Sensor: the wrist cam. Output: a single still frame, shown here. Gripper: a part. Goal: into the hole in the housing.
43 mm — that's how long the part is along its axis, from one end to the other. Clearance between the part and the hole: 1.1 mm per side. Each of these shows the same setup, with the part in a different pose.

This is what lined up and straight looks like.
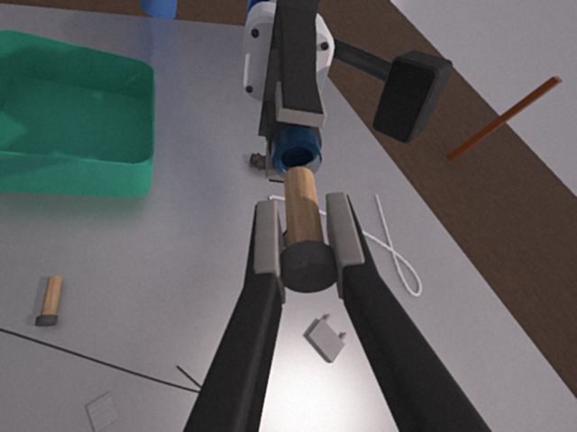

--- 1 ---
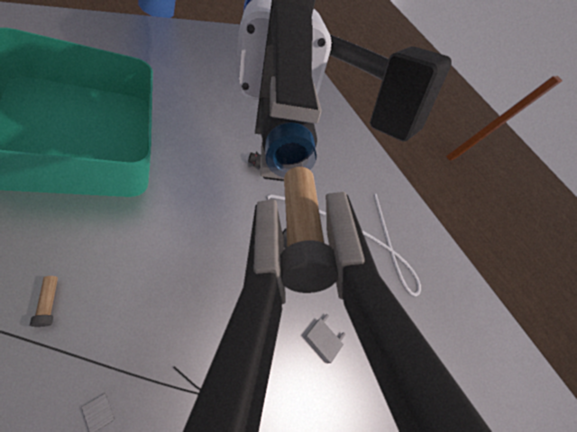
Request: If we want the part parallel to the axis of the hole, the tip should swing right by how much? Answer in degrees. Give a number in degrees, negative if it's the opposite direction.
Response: 0
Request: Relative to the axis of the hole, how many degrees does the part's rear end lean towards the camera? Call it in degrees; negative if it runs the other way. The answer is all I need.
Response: 0

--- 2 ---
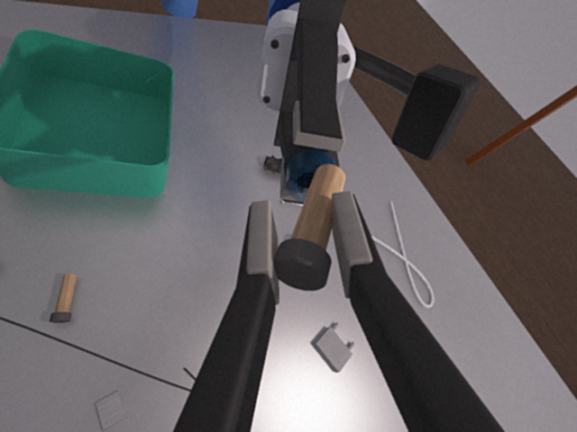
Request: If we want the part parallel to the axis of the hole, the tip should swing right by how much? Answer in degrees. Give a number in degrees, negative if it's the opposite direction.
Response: -17
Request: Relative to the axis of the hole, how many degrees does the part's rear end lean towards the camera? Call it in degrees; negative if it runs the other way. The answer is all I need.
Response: 0
